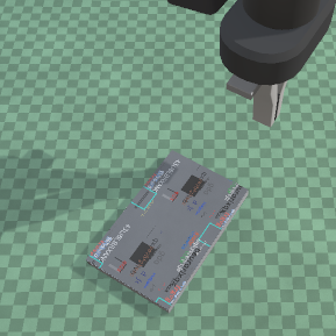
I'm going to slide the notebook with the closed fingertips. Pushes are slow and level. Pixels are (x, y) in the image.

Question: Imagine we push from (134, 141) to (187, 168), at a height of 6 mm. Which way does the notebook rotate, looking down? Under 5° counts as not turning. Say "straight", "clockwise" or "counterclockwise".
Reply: clockwise
